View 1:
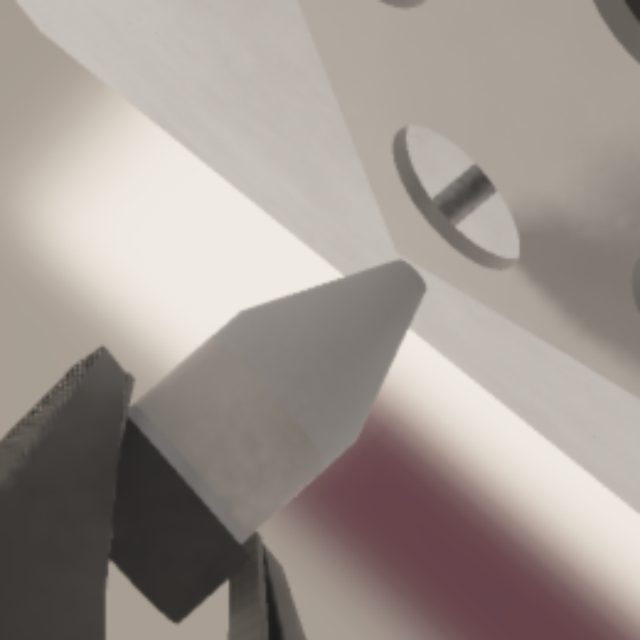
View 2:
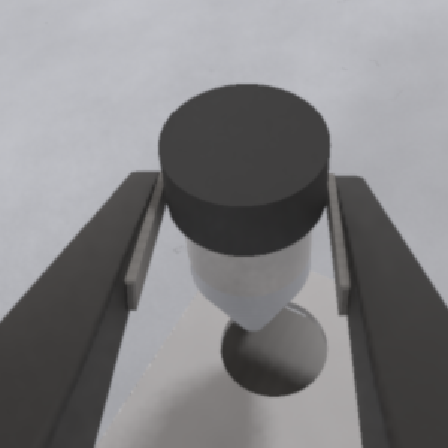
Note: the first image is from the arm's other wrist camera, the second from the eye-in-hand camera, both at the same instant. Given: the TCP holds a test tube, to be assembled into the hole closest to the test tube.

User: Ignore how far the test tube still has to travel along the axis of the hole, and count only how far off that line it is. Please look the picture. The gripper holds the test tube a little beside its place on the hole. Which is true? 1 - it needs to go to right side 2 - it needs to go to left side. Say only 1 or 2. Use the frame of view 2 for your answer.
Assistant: 1
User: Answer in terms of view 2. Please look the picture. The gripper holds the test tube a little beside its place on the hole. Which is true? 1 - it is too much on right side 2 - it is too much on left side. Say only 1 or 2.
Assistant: 2
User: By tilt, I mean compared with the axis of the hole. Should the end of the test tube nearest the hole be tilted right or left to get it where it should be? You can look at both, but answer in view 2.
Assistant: left
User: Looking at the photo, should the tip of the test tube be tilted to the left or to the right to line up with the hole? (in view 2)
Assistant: To the left.
